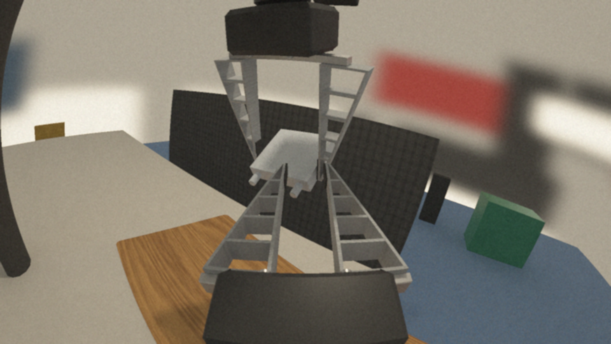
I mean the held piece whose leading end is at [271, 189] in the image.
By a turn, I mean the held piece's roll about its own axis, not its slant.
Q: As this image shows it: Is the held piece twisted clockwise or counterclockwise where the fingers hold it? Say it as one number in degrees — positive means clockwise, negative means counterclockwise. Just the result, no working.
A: -6
